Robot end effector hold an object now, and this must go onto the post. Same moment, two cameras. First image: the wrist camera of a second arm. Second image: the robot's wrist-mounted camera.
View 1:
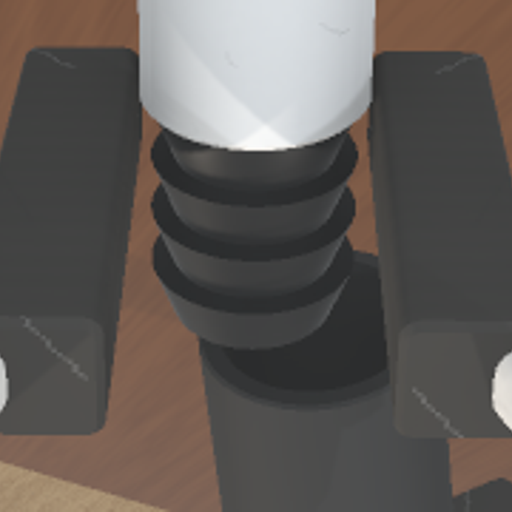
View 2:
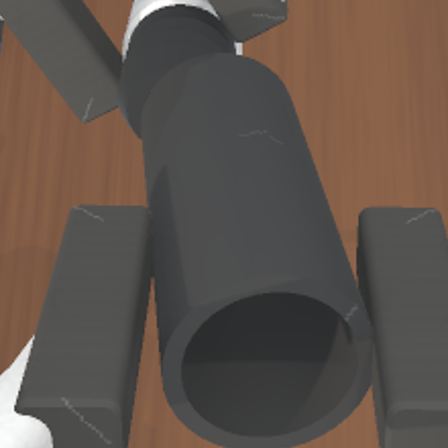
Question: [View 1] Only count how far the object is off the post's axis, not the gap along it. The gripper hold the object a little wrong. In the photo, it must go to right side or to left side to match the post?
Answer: Left side
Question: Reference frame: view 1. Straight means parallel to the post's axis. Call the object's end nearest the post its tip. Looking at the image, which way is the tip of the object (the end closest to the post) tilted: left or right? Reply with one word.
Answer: left
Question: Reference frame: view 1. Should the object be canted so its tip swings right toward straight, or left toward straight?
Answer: Right
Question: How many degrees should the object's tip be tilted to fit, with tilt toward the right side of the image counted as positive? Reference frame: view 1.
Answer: 6.5°
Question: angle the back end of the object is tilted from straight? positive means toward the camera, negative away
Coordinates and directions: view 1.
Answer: -3.8°
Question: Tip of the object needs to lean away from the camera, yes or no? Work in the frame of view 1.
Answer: Yes
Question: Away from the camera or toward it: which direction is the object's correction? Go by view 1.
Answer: Toward the camera.
